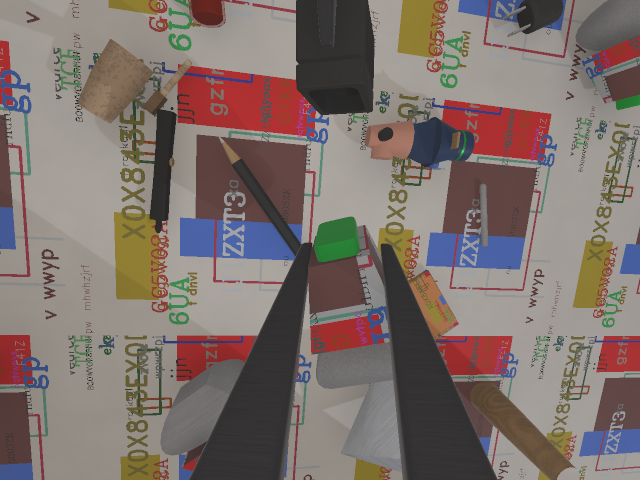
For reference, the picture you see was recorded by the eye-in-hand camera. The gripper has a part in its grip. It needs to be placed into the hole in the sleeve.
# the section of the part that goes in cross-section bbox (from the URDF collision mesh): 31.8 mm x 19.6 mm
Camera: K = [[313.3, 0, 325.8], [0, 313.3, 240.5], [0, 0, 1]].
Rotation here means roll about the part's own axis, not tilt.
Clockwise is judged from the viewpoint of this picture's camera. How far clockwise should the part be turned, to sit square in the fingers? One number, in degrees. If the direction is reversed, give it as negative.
0

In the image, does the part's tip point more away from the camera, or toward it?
toward
